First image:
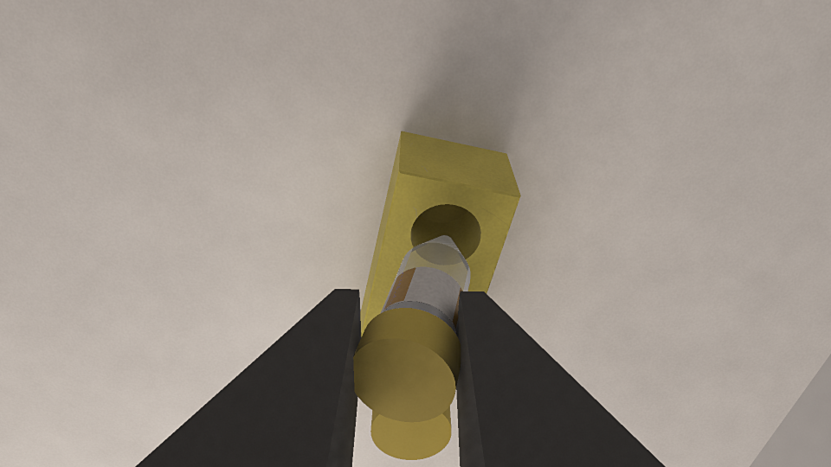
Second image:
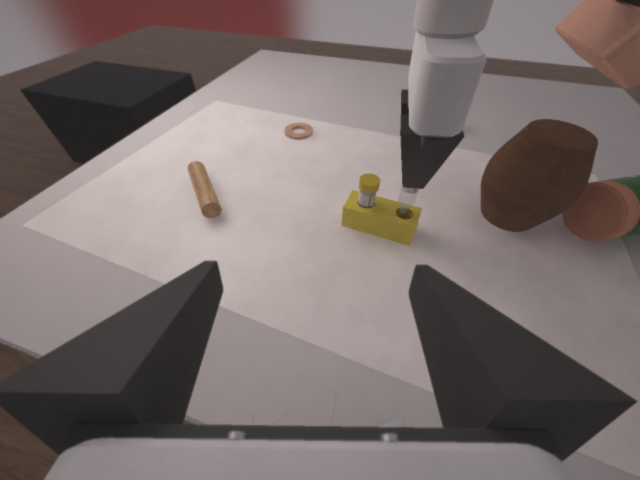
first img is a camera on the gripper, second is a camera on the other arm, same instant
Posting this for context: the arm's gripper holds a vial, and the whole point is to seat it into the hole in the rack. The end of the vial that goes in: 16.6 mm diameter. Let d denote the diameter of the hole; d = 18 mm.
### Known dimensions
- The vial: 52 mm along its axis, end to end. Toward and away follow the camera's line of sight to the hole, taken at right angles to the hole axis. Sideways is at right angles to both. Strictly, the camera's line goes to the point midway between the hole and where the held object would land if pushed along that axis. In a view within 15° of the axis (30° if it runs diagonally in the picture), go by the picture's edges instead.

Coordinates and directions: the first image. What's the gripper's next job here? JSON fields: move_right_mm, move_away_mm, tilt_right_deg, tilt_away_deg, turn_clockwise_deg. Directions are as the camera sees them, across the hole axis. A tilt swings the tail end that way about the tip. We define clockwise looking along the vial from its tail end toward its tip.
{"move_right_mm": 0.4, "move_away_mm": -1.7, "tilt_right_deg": 11, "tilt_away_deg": 2, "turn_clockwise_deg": 0}
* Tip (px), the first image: (445, 242)
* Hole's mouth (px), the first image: (445, 235)
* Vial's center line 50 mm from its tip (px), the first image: (404, 373)
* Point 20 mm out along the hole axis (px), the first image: (449, 279)
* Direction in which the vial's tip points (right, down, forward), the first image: [0.19, -0.48, 0.85]
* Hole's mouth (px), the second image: (404, 213)
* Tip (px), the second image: (403, 212)
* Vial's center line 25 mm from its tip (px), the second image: (409, 190)
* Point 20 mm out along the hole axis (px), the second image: (409, 197)
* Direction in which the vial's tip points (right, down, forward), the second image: [-0.06, 0.79, 0.61]
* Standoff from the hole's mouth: 0.5 mm
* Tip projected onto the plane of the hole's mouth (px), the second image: (402, 212)
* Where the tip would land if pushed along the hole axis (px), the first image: (444, 241)
